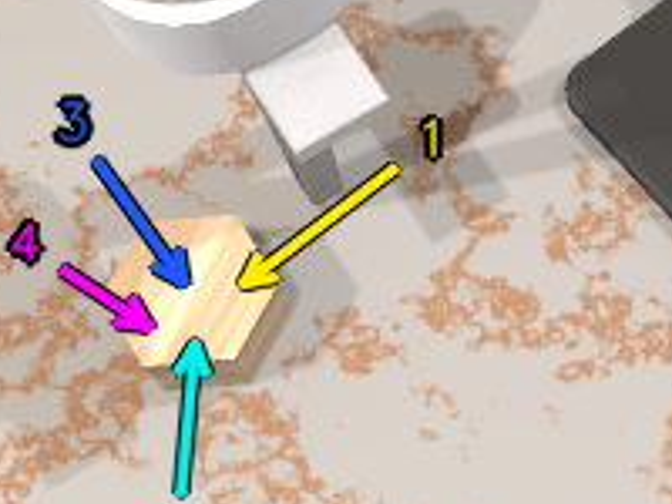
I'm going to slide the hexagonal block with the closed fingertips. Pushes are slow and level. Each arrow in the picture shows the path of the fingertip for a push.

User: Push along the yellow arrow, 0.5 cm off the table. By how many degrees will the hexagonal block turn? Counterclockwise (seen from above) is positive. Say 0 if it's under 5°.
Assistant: 0
